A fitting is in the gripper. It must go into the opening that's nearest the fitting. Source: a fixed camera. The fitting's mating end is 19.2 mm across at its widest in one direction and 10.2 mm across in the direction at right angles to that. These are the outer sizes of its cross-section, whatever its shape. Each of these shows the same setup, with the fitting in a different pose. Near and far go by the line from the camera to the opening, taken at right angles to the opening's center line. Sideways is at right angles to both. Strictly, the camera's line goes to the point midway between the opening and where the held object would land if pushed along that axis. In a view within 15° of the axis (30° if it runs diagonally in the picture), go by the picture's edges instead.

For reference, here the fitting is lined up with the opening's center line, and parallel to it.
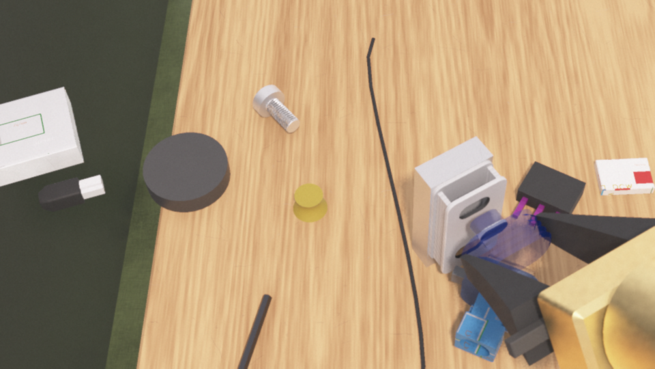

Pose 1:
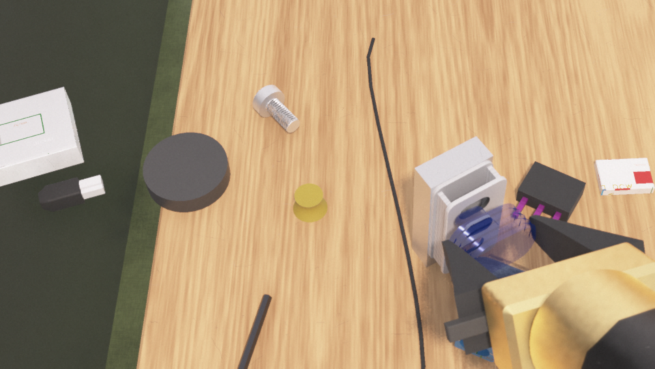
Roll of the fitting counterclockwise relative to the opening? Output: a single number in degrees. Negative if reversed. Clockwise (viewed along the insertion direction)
-6
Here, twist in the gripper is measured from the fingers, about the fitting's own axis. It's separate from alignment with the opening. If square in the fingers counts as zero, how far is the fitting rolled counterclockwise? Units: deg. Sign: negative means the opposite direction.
-4
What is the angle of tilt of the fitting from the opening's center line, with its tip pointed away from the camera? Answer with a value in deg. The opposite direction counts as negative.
6

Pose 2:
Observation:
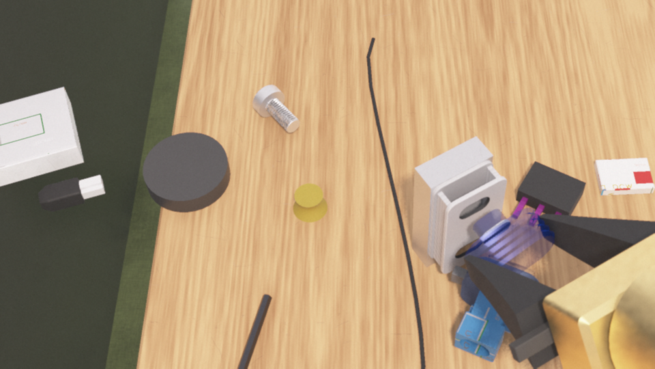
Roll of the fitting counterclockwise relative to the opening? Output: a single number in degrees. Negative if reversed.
16
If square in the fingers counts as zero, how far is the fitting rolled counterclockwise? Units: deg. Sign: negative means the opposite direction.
16
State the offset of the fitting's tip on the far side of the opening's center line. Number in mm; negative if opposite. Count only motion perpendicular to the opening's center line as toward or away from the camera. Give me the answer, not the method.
-2.2
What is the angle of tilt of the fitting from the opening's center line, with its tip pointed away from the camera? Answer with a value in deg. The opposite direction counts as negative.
0

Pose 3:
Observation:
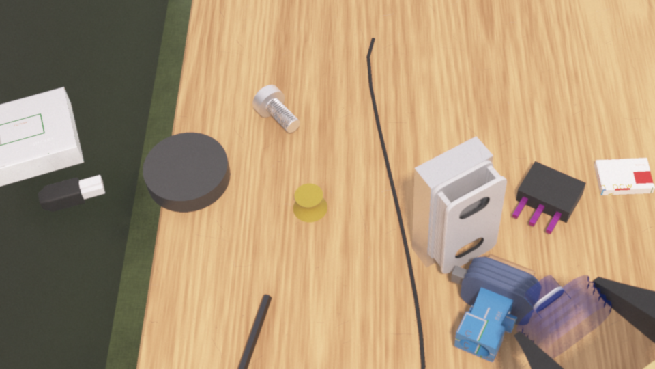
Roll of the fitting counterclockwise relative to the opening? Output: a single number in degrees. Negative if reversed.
19
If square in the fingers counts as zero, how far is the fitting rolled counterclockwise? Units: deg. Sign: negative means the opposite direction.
6
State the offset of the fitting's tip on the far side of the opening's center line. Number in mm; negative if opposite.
-1.7
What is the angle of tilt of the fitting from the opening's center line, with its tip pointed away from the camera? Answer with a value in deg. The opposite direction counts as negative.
0

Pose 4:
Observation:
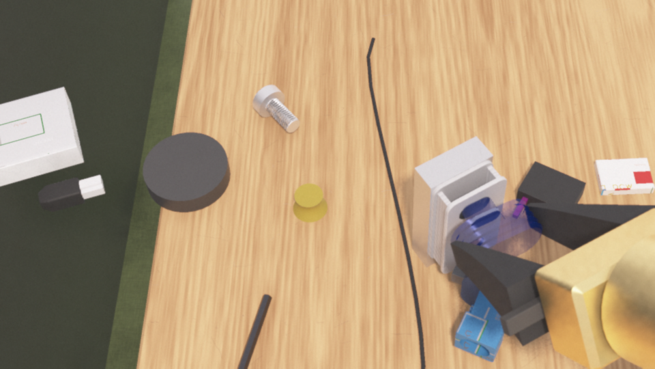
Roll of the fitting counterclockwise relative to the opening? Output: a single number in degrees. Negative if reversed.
2
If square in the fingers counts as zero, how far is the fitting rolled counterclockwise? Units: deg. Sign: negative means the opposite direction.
6
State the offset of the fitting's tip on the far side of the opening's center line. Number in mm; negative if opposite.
-3.4

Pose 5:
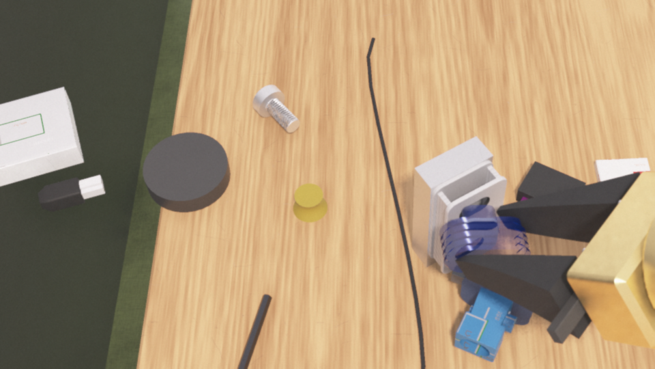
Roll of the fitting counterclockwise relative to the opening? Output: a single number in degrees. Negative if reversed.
-8
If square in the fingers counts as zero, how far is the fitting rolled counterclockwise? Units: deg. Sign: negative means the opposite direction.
-6
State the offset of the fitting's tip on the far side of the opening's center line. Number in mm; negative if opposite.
-6.0

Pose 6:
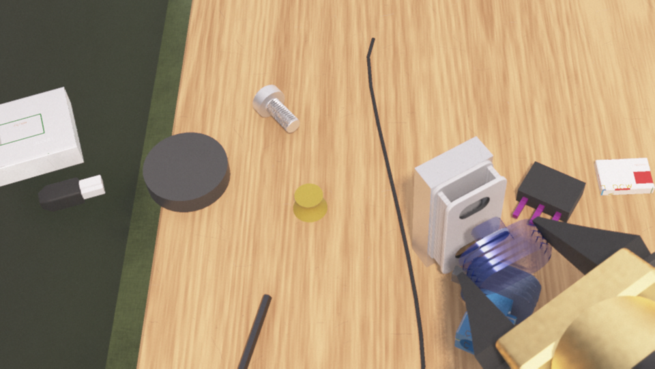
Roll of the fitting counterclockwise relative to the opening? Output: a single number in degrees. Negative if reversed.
10
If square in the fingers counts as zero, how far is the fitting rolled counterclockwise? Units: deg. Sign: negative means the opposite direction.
-7
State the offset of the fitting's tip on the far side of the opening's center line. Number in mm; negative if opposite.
-4.5
